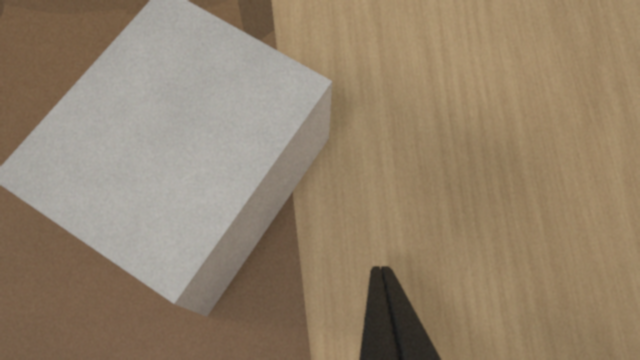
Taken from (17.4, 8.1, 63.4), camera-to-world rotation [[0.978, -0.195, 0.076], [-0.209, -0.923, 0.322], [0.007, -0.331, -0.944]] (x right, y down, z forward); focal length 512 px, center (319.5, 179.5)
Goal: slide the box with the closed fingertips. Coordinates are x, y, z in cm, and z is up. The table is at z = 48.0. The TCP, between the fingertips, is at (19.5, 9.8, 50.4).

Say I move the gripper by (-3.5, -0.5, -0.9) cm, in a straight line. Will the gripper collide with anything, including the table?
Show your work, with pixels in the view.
Path of the gripper's tip: (380, 270) to (251, 323)
Height above the table: 2.4 cm to 1.5 cm
Nothing is in the way.
Answer: No.
